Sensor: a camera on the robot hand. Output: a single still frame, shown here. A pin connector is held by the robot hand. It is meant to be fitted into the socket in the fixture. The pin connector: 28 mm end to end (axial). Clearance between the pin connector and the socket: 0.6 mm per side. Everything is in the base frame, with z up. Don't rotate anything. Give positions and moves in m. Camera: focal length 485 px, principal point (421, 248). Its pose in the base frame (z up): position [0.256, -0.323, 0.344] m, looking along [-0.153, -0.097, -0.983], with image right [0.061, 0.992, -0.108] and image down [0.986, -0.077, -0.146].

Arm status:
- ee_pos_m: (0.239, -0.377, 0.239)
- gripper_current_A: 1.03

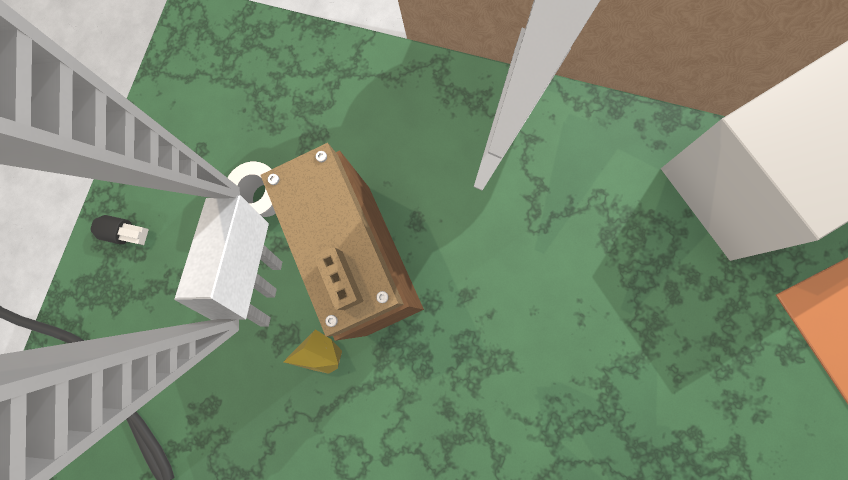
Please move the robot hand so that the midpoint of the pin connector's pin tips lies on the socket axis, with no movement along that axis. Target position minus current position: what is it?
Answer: (-0.012, -0.007, 0.000)
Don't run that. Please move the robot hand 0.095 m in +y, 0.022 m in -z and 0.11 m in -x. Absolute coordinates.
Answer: (0.129, -0.282, 0.217)
